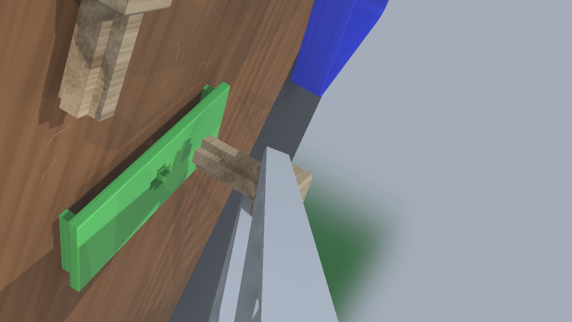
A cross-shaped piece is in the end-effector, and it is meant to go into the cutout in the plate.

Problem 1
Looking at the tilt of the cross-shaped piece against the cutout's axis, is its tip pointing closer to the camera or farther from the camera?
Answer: Farther
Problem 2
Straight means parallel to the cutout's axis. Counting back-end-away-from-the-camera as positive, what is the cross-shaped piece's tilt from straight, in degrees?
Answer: -8 degrees
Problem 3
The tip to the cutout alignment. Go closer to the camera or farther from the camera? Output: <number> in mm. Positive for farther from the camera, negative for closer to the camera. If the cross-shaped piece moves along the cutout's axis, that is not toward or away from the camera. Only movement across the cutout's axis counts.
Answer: -1.1
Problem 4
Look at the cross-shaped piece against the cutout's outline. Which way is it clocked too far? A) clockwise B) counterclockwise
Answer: A
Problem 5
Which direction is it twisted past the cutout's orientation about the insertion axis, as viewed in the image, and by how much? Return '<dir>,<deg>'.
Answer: clockwise,17
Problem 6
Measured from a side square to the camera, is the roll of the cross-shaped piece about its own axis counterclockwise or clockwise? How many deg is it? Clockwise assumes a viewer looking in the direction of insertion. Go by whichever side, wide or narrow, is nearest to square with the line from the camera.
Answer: Counterclockwise, 33°
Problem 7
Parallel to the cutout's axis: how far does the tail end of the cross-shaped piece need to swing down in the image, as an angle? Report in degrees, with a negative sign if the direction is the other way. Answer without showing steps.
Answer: 1
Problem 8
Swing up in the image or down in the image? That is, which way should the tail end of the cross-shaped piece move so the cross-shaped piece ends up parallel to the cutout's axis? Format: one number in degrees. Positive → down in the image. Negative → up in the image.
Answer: 1
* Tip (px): (202, 150)
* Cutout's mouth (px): (161, 177)
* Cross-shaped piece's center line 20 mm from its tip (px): (250, 177)
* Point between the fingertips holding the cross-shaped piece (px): (265, 175)
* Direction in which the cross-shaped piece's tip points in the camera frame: [-0.84, -0.45, 0.30]
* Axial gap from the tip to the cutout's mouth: 7.3 mm
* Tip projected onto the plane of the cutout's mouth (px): (185, 140)
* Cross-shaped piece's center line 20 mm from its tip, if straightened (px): (251, 179)
